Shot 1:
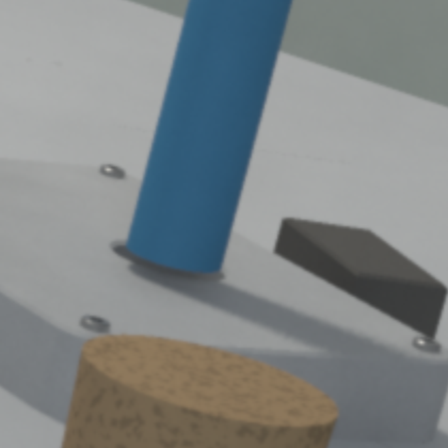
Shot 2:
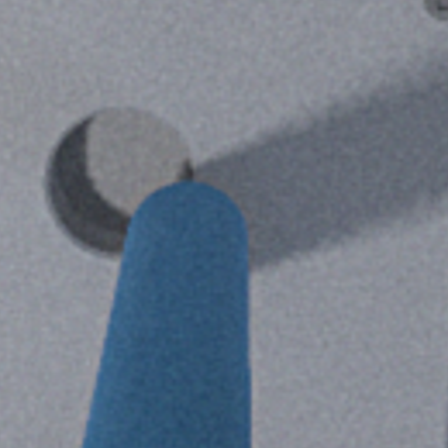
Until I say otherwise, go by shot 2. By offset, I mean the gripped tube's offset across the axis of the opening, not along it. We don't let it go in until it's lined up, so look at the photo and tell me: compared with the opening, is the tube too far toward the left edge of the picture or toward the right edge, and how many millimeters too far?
Toward the right edge, 9.2 mm
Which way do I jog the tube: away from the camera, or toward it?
toward
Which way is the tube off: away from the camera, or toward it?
away
